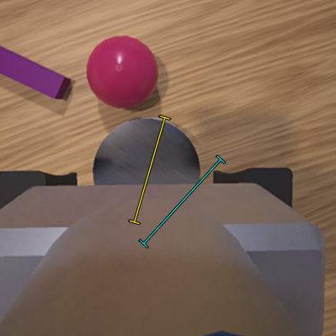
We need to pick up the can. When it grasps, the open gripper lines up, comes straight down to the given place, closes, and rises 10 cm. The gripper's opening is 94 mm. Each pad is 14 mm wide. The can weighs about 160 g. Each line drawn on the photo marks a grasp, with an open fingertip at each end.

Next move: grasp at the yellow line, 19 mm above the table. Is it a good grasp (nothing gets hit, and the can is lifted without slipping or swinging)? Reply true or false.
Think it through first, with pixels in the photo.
Open fingertips: [134, 222] and [164, 117]
Way in: clear.
The fingers overlap it by 16 mm from their tips.
Width at the pads: 84 mm
Once gripped, the pads press on it head-on.
Weight: about 160 g
Center of mass: [146, 166], 3 mm horizontally from the middle of where it's gripped
The pads can hold that.
Answer: true
